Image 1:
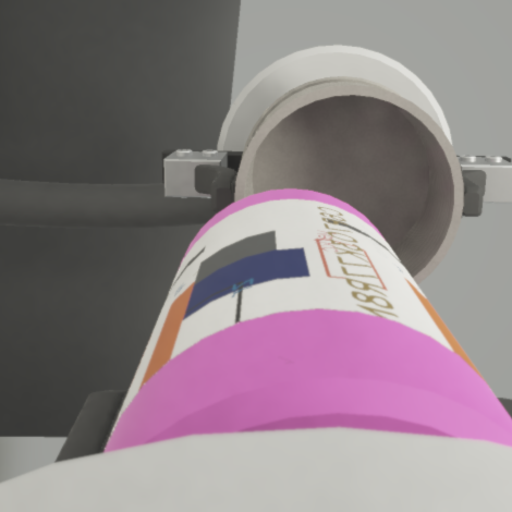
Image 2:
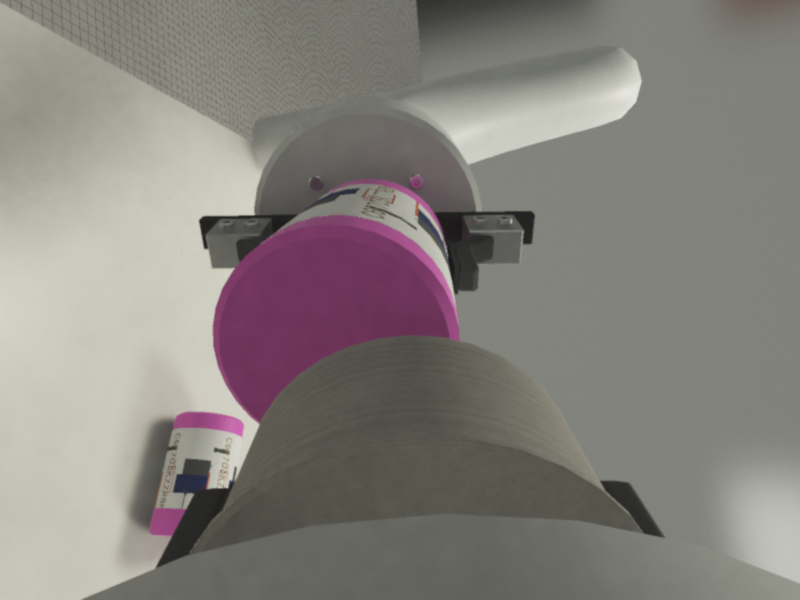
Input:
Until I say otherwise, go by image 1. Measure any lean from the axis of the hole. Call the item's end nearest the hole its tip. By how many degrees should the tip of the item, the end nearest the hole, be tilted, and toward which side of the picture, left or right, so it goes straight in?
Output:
3° to the right

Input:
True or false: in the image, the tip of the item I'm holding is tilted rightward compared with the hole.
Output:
False

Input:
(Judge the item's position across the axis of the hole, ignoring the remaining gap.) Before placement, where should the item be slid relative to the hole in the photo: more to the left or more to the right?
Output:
It should be slid more to the right.

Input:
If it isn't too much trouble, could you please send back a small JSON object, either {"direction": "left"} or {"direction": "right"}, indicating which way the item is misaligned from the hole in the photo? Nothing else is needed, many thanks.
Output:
{"direction": "left"}

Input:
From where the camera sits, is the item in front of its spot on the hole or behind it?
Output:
behind

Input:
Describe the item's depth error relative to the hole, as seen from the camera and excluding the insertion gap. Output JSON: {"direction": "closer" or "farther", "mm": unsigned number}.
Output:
{"direction": "farther", "mm": 15.1}
